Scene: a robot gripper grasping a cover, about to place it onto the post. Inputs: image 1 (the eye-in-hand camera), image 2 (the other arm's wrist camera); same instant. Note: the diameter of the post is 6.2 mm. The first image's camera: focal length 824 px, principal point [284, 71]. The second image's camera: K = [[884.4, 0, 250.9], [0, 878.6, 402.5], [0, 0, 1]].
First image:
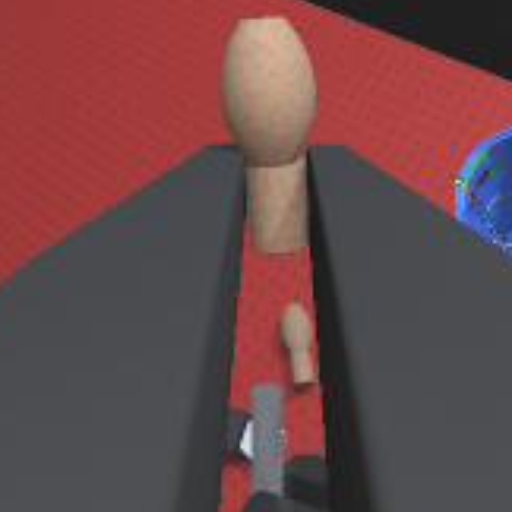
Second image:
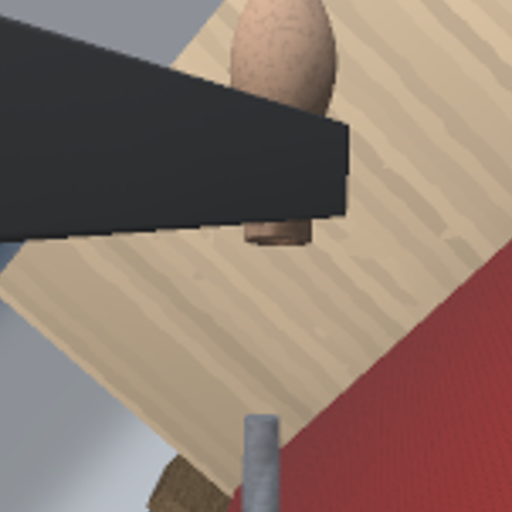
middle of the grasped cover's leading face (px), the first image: [281, 244]
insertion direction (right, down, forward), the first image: [-0.01, 0.98, 0.19]
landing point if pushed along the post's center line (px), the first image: [280, 390]
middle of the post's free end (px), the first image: [267, 393]
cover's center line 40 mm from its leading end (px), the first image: [262, 26]
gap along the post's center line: 29.3 mm

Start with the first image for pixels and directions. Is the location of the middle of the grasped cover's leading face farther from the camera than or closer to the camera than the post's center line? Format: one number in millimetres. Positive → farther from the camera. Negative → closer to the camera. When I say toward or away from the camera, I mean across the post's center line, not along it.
0.9

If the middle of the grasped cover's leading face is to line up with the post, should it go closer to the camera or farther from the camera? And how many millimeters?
closer, 0.9 mm
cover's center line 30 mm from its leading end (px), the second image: [283, 55]
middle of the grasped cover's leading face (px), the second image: [277, 242]
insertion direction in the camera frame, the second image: [-0.01, 0.99, 0.16]
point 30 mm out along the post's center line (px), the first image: [267, 242]
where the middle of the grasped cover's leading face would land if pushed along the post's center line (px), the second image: [275, 419]
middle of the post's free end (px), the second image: [262, 417]

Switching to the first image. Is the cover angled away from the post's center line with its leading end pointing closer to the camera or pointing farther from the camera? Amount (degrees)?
closer, 5°

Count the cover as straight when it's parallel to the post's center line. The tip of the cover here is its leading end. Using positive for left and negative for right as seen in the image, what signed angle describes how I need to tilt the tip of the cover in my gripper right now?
5°

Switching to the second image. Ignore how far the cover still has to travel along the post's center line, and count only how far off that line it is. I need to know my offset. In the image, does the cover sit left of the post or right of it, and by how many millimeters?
Right of it, 2.2 mm

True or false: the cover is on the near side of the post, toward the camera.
True

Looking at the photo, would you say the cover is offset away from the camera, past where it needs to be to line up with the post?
No
